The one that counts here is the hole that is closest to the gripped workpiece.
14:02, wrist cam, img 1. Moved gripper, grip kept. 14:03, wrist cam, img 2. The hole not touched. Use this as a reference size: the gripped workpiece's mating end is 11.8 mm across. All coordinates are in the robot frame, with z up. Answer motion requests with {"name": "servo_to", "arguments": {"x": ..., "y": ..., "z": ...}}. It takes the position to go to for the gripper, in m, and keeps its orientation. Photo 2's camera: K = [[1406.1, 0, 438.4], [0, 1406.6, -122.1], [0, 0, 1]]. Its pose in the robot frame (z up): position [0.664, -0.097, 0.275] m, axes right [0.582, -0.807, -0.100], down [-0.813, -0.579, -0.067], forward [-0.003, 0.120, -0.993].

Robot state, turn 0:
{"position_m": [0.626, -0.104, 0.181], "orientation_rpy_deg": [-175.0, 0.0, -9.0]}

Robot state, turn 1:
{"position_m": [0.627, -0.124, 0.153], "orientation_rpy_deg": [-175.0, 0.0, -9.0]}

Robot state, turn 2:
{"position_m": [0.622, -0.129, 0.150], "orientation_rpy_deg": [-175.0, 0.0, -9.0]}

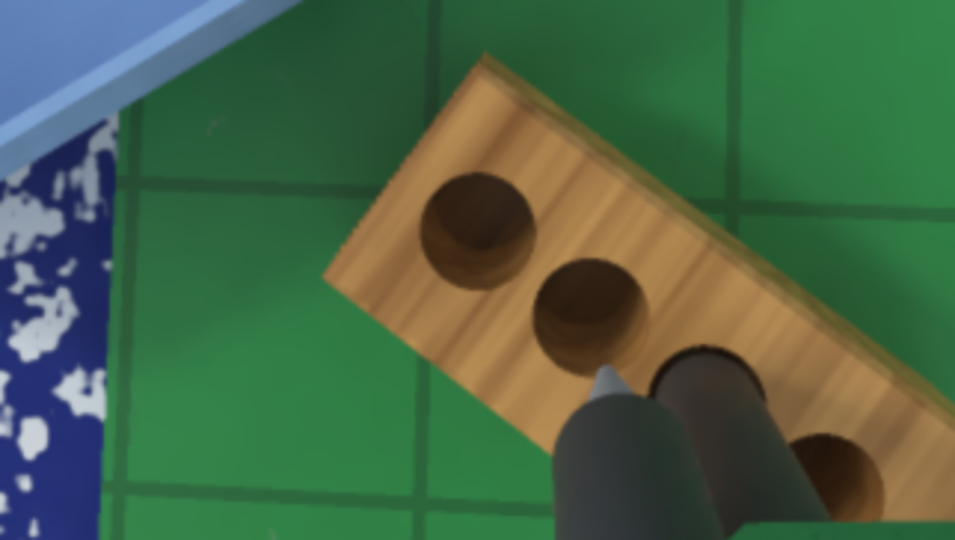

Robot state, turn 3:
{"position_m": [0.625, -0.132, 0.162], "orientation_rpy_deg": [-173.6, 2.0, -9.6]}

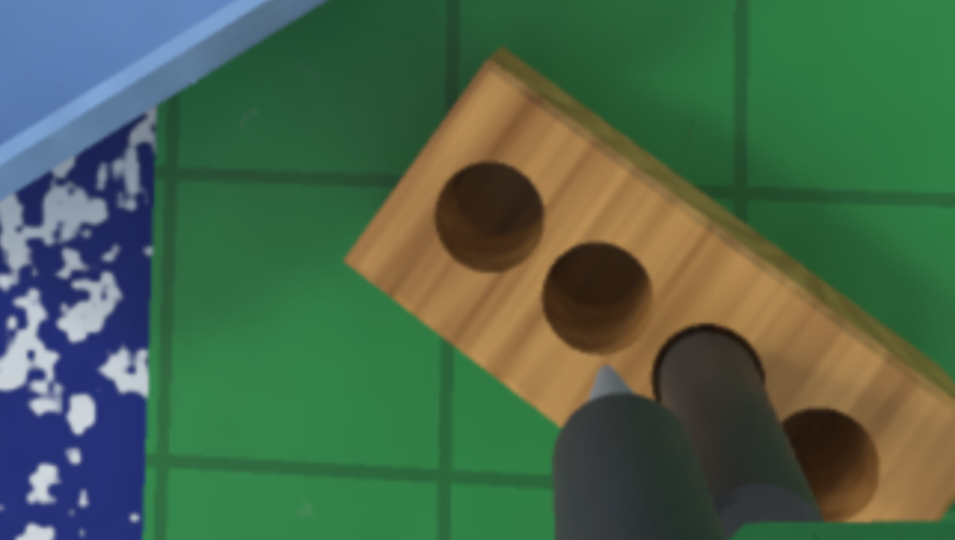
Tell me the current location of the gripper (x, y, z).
[0.625, -0.132, 0.162]
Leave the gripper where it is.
{"name": "servo_to", "arguments": {"x": 0.625, "y": -0.132, "z": 0.162}}
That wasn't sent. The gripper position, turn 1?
[0.627, -0.124, 0.153]
